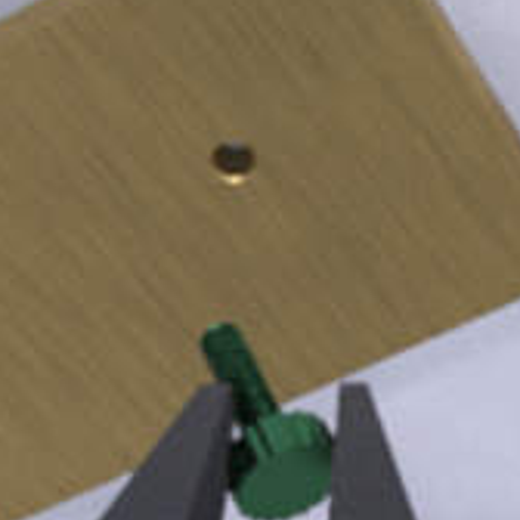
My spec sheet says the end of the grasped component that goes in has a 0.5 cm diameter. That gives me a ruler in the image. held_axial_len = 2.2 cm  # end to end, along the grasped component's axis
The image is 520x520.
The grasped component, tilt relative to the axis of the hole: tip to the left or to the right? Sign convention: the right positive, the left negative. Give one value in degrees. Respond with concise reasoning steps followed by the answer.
Tip at [219, 337]
20 mm back along its center line: [284, 470]
If it were straight, that would be at [209, 469]
The difference has a component of 75.0 px to the right
At about 9.93 px/mm, that's 75.0 / 9.93 = 7.6 mm
Its tail end leans asin(7.6 / 20) = 22° that way, so its tip points to the left
Final answer: -22
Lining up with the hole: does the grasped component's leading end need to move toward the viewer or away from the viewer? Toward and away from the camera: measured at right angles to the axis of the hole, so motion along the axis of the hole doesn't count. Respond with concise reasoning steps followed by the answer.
Tip at [219, 337], hole at [233, 161]
Gap along the axis ≈ 39.6 mm
Pushed straight in, it lands at [234, 134]
Its miss has a component of 27.6 px toward the viewer
Scale that way ≈ 6.3 px/mm
Offset = 27.6 / 6.3 = 4.4 mm
Final answer: Away
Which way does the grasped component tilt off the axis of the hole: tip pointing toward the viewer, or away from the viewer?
Toward
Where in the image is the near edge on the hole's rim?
[234, 144]
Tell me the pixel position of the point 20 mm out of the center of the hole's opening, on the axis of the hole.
[226, 257]
